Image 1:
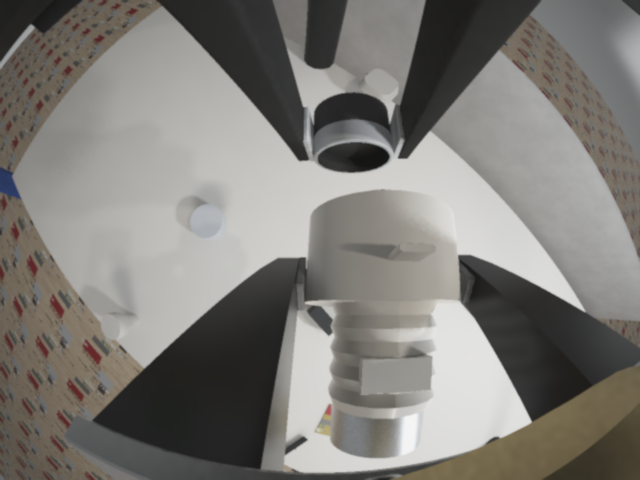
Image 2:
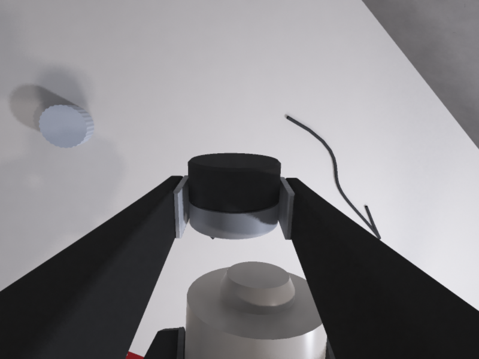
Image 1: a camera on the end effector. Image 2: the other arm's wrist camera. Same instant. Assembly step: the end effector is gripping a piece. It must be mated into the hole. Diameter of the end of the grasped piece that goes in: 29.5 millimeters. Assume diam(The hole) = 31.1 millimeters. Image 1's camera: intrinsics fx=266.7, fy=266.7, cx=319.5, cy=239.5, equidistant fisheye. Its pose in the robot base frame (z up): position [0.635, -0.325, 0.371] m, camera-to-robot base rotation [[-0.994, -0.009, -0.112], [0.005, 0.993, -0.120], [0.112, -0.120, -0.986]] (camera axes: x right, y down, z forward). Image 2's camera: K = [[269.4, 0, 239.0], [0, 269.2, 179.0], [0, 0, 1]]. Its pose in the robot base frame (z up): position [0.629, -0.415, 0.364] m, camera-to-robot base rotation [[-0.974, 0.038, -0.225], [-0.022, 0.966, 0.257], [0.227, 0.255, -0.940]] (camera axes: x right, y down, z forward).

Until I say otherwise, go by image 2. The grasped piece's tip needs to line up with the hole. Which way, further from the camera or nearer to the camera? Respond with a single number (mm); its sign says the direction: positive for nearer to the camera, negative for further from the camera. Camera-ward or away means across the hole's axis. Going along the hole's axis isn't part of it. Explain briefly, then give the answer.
Image 2: tip at (257, 273), hole at (233, 220)
Image 1: tip at (380, 203), hole at (353, 159)
Let g be the gap along the axis, d the offset away from image 2's camera, and s the offset to the right in image 2
s ≈ 10.0 mm
In image 2 it looks 20.9 mm out along the axis: 0.92 g - 0.38 d + 0.02 s = 20.9
In image 1 it looks 17.8 mm out along the axis: 0.91 g + 0.42 d = 17.8
Solving: g = 21.1 mm, d = -3.4 mm
Final answer: -3.4
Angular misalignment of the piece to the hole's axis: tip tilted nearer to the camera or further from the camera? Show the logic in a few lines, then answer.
Tip at (257, 273)
30 mm back along its center line: (253, 344)
If it were straight, that would be at (255, 336)
The difference has a component of 9.7 px nearer to the camera
At about 1.98 px/mm, that's 9.7 / 1.98 = 4.9 mm
Its tail end leans asin(4.9 / 30) = 9° that way, so its tip points further from the camera
Final answer: further
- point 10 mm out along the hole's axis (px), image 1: (354, 180)
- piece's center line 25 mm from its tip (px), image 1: (382, 266)
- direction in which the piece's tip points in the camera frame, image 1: [0.04, -0.96, 0.29]
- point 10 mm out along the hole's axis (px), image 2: (233, 243)
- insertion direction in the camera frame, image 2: [0.02, -0.97, -0.24]
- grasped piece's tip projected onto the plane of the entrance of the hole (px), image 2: (259, 223)
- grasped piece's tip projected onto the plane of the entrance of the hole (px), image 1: (377, 155)
